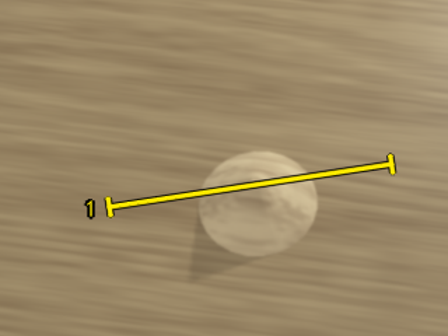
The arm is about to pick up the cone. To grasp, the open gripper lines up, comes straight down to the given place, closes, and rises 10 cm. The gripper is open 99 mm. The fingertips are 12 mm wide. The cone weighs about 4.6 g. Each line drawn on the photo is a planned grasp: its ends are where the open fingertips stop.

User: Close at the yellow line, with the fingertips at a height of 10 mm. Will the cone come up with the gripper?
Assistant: No
